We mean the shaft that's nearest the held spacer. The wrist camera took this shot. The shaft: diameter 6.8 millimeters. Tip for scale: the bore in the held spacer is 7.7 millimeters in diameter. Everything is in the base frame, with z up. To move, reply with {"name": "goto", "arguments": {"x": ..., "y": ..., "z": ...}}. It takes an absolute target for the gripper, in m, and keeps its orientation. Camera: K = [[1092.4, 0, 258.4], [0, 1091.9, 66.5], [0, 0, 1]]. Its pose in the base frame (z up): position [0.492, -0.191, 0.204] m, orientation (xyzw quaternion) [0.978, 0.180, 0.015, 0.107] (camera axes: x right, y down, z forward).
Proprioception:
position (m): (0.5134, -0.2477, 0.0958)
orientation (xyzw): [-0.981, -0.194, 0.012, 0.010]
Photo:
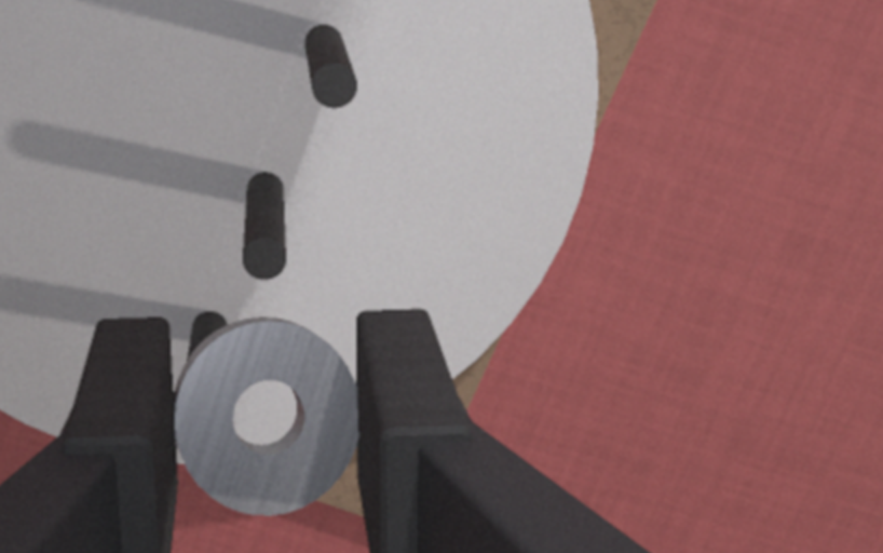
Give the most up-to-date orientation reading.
[-0.981, -0.194, 0.012, 0.010]

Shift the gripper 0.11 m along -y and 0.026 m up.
{"name": "goto", "arguments": {"x": 0.5134, "y": -0.3577, "z": 0.1218}}

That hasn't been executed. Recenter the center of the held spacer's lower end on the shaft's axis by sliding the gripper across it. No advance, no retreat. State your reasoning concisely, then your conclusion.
Now at (0.5134, -0.2477, 0.0958)
Move by (0.0002, -0.0006, 0.0000)
x: 0.5134 + 0.0002 = 0.5136
y: -0.2477 - 0.0006 = -0.2483
z: 0.0958 + 0.0000 = 0.0958
=> {"name": "goto", "arguments": {"x": 0.5136, "y": -0.2483, "z": 0.0958}}
